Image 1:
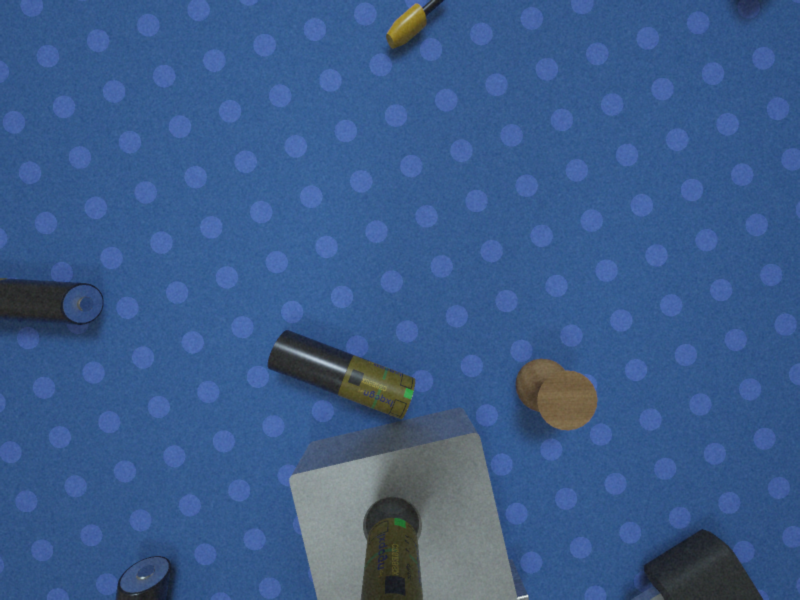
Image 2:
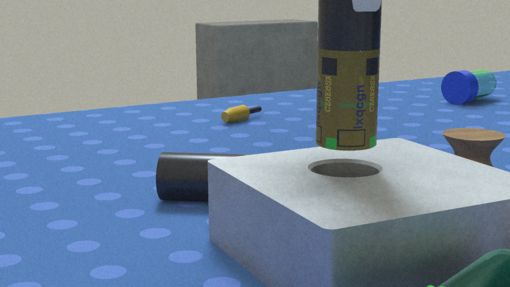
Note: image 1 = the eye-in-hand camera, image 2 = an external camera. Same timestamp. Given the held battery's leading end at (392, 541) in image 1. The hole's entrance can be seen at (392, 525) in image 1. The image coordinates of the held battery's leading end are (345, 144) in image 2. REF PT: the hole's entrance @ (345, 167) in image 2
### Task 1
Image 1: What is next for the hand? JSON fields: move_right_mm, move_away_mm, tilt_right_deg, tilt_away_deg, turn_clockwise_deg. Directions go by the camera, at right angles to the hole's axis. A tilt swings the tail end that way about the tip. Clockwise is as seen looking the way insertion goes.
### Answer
{"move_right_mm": -0.1, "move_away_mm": 0.0, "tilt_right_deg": 0, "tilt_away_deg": -1, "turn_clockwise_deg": 0}

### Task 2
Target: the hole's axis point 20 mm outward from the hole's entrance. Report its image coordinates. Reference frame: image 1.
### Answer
(391, 567)

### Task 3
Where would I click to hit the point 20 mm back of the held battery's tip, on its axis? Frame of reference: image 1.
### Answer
(392, 590)

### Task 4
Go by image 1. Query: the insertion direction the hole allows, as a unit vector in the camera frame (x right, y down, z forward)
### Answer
[0.00, -0.01, 1.00]

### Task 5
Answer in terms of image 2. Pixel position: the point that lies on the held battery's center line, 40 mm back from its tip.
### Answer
(349, 28)

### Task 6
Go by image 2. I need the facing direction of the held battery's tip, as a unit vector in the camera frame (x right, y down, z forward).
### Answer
[0.00, 0.97, 0.24]

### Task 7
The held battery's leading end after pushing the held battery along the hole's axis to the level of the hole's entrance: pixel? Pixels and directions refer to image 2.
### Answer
(345, 167)

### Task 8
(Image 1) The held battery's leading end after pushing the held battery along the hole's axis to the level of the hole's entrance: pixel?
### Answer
(392, 525)

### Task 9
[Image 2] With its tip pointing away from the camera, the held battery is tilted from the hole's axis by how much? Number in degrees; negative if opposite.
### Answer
1.0
